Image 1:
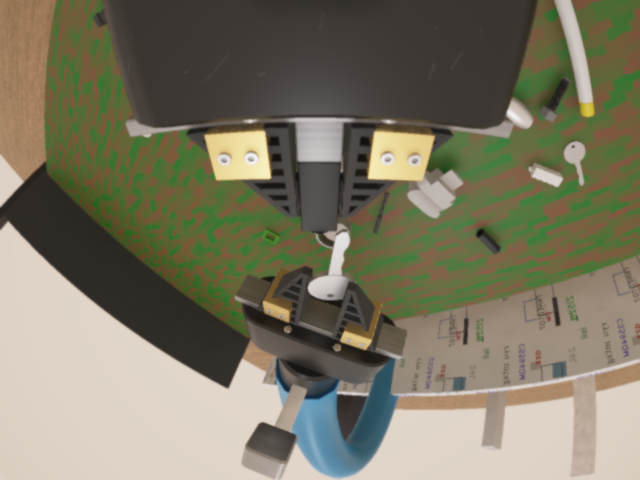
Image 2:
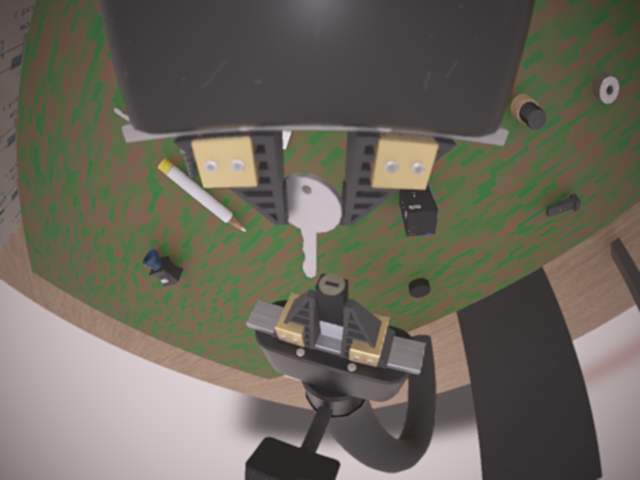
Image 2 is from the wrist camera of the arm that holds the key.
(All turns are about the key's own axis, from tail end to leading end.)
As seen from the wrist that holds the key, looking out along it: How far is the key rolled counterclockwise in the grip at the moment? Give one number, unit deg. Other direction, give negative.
-19.8
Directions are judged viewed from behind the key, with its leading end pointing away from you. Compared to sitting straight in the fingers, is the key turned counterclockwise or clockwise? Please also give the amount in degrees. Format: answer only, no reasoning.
clockwise, 19.8°
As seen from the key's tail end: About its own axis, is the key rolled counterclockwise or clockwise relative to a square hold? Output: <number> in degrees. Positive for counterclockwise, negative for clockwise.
-19.8
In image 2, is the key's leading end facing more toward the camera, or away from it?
away
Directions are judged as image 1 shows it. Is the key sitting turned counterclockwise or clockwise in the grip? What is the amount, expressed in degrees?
counterclockwise, 19.8°
